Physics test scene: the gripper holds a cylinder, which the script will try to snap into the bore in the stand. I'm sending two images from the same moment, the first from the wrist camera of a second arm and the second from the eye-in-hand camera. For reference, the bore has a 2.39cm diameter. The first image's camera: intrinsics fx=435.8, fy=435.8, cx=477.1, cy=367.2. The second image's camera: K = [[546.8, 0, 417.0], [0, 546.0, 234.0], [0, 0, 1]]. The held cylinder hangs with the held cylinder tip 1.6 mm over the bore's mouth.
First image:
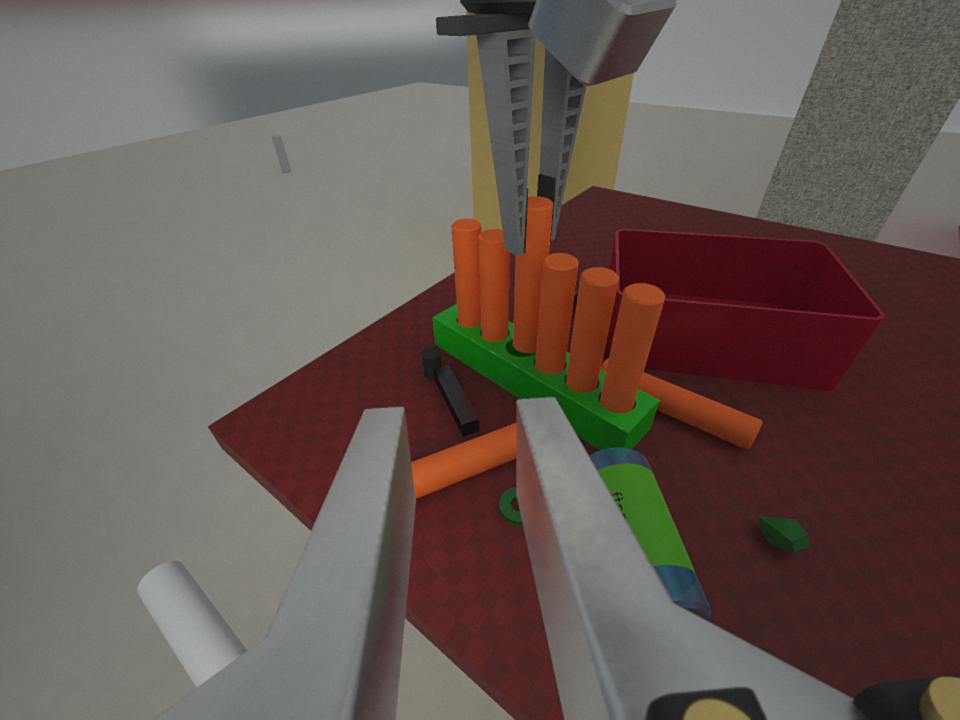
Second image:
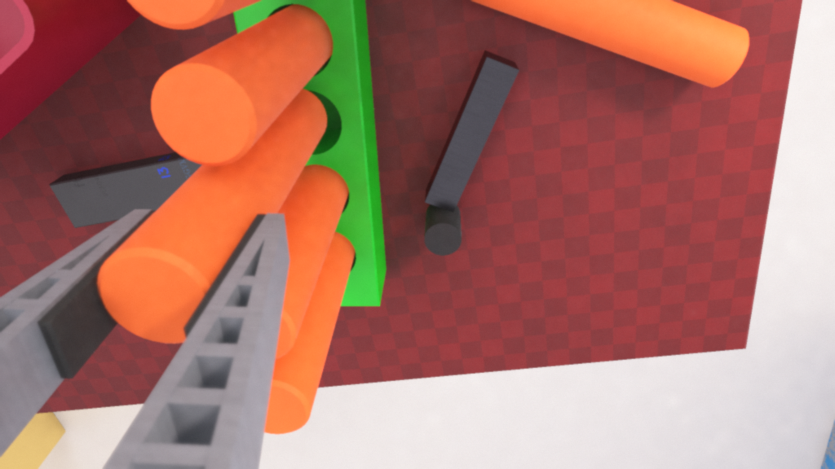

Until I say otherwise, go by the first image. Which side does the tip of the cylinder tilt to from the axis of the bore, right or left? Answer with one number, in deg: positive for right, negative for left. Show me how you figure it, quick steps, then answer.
Tip at [527, 345]
50 mm back along its center line: [530, 287]
If it were straight, that would be at [530, 287]
The difference has a component of 0.0 px left
At about 1.47 px/mm, that's 0.0 / 1.47 = 0.0 mm
Its tail end leans asin(0.0 / 50) = 0° that way
Answer: 0

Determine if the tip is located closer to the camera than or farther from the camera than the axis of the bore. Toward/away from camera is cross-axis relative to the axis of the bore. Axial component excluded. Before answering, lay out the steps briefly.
The first image: tip at [527, 345], bore at [521, 347]
The second image: tip at [297, 116], bore at [308, 123]
Let g be the gap along the axis, d the offset away from the first image's camera, and s the offset to the right in the first image
s ≈ 4.4 mm
In the first image it looks 1.6 mm out along the axis: 0.79 g + 0.62 d - 0.01 s = 1.6
In the second image it looks 0.4 mm out along the axis: 0.38 g + 0.9 d - 0.19 s = 0.4
Solving: g = 1.5 mm, d = 0.7 mm
Answer: Farther
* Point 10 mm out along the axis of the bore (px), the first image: [521, 336]
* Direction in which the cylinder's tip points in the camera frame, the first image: [0.03, 0.76, 0.65]
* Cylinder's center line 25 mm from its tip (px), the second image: [278, 141]
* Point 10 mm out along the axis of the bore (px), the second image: [302, 132]
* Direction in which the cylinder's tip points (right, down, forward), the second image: [0.04, -0.49, 0.87]
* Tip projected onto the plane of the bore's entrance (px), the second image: [298, 115]
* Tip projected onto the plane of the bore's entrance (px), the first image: [527, 346]

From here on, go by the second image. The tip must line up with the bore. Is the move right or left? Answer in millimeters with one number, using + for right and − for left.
3.4

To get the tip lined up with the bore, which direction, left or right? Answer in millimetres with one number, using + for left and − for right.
-3.4
